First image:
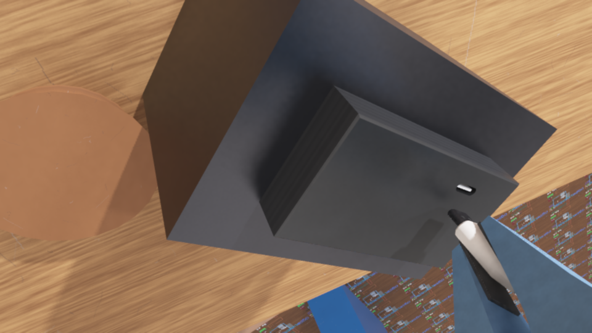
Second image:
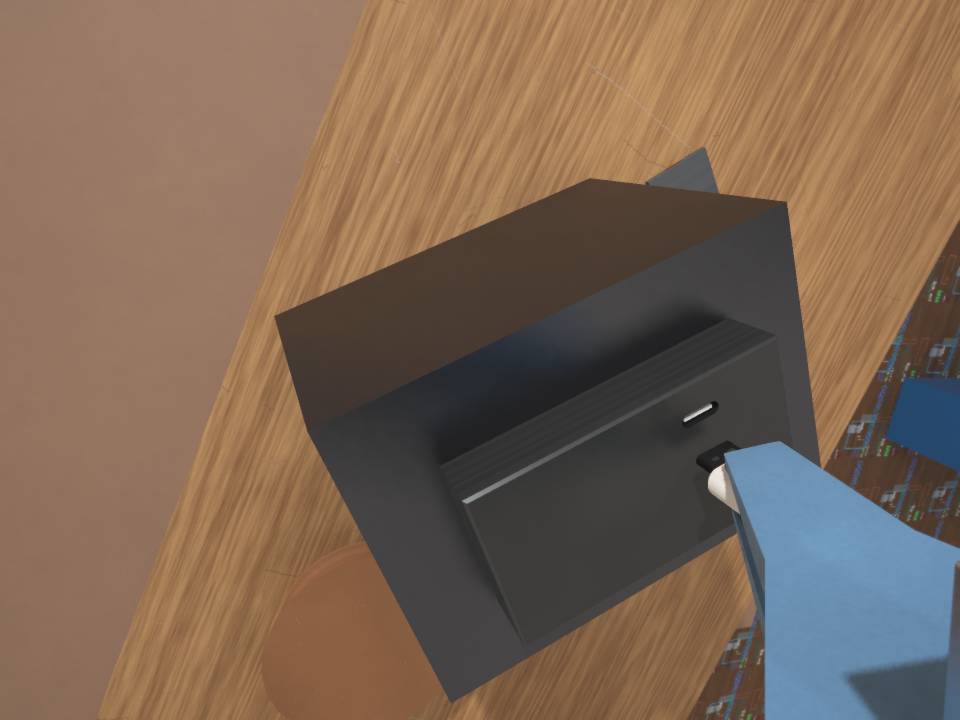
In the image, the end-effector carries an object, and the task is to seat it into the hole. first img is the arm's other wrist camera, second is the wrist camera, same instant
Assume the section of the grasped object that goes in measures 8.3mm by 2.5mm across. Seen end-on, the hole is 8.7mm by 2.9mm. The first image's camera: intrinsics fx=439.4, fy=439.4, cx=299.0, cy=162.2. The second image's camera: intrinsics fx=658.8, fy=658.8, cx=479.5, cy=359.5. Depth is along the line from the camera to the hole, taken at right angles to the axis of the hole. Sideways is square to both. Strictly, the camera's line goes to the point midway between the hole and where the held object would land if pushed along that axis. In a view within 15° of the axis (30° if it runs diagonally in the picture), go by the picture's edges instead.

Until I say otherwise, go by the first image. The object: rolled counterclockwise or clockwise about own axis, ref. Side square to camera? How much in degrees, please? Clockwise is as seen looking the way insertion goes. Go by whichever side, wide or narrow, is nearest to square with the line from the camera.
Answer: Counterclockwise, 16°
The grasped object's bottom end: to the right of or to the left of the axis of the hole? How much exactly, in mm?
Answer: Left, 6.6 mm
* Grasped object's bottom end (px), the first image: [456, 213]
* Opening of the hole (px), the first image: [466, 189]
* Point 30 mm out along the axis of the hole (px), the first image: [543, 268]
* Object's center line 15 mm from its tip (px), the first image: [491, 252]
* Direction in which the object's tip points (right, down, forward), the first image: [-0.34, -0.58, 0.74]
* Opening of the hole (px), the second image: [700, 414]
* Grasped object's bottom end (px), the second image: [712, 452]
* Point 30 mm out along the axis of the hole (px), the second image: [825, 487]
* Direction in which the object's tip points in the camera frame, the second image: [-0.35, -0.30, 0.89]
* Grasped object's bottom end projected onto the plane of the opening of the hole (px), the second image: [700, 444]
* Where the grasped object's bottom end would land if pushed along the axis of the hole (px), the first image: [448, 205]
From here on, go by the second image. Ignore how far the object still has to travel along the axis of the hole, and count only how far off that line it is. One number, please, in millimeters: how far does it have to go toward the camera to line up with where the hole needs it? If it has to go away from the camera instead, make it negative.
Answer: +4.3 mm
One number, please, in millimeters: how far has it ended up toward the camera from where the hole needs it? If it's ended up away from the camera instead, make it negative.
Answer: -4.3 mm
